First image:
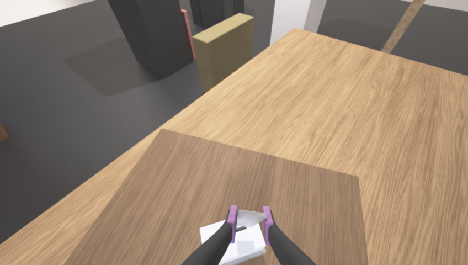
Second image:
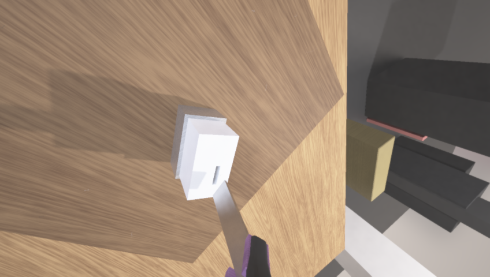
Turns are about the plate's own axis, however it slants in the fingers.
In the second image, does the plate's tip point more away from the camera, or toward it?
Away
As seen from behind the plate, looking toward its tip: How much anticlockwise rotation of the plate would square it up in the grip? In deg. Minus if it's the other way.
5.2
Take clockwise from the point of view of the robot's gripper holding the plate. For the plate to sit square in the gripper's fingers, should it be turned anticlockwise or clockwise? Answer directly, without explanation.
Anticlockwise
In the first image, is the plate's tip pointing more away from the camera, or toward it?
Away
